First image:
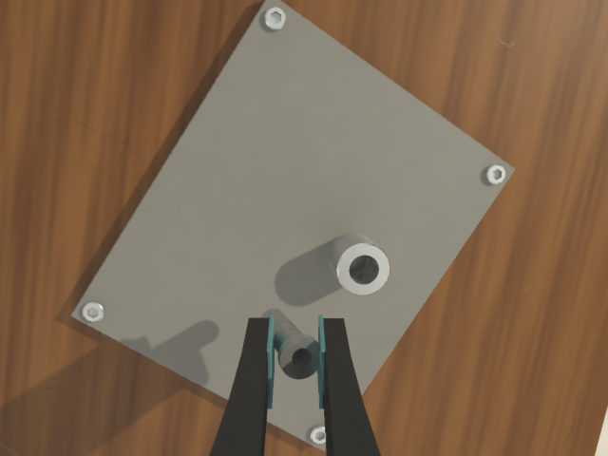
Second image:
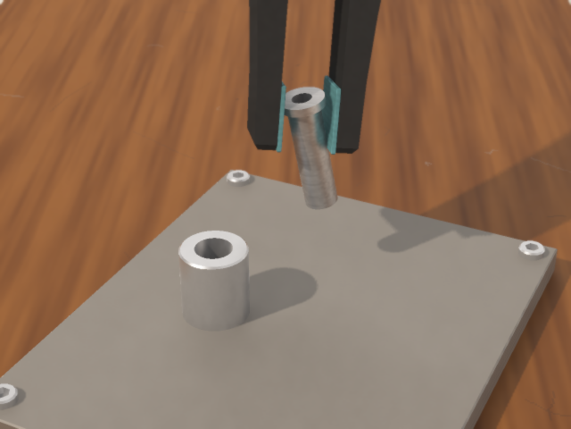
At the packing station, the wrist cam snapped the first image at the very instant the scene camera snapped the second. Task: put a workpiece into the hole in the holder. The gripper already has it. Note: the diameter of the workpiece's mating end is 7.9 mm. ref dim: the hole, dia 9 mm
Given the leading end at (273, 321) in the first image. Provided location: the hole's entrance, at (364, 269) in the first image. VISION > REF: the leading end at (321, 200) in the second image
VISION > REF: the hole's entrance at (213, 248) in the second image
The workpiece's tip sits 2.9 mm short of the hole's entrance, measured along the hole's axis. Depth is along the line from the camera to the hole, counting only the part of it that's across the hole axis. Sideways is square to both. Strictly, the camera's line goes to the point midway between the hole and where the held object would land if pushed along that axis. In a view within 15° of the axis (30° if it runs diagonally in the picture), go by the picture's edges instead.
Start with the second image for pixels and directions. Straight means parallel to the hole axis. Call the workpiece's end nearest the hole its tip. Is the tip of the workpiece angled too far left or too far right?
Too far right

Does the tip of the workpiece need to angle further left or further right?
Further left

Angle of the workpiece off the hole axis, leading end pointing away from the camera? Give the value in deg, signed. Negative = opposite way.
2

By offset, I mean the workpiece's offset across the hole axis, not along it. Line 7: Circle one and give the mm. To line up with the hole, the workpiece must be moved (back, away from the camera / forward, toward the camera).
Forward, toward the camera, 16.4 mm

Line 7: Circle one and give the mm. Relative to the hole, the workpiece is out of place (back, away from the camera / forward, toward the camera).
Back, away from the camera, 16.4 mm
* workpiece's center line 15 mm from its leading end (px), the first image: (287, 339)
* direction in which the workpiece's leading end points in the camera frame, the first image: [-0.29, -0.14, 0.95]
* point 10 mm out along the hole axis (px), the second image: (212, 211)
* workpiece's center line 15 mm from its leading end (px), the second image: (311, 147)
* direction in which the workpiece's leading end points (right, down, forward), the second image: [0.18, 0.82, 0.54]
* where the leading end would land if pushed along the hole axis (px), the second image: (321, 210)
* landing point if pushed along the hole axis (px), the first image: (272, 318)

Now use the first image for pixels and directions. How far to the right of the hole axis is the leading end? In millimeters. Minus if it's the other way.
-30.5

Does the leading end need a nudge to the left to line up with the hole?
no
